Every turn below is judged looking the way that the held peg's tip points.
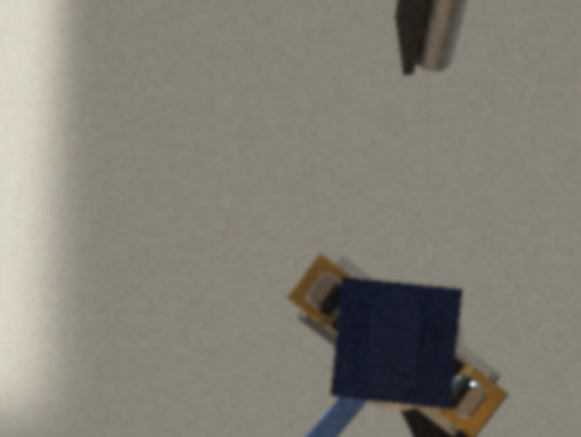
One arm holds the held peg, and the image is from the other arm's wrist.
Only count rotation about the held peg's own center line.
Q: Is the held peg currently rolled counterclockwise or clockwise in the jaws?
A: Clockwise
